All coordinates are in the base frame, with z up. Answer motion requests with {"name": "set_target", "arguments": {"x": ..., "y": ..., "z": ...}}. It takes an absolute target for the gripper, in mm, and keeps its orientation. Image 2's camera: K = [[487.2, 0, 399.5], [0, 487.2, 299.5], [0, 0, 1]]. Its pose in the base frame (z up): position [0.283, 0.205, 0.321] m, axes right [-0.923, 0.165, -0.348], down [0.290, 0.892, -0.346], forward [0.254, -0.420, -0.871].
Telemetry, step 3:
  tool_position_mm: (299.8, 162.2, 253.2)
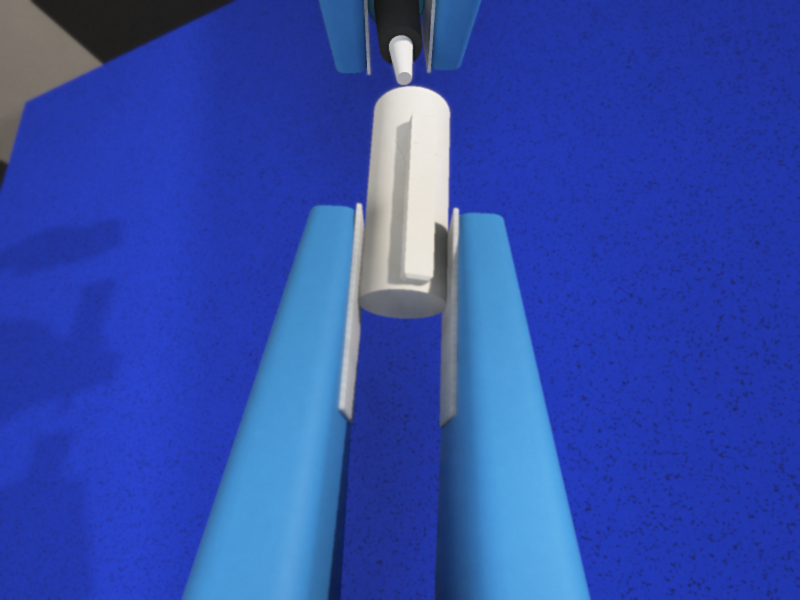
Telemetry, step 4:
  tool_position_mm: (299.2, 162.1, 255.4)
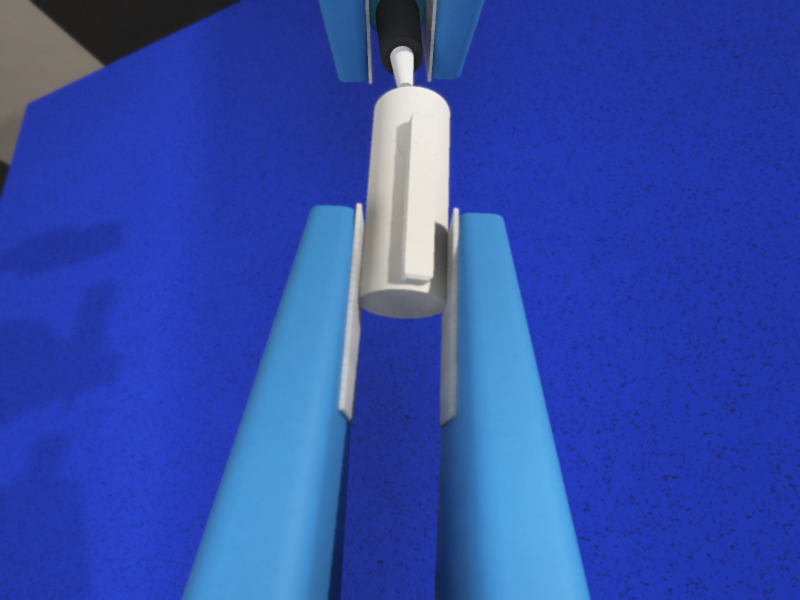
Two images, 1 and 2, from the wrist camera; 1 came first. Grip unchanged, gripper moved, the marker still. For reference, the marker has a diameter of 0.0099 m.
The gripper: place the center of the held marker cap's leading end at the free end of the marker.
{"name": "set_target", "arguments": {"x": 300.1, "y": 150.3, "z": 250.6}}
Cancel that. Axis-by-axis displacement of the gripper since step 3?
(-0.6, -0.1, 2.2)
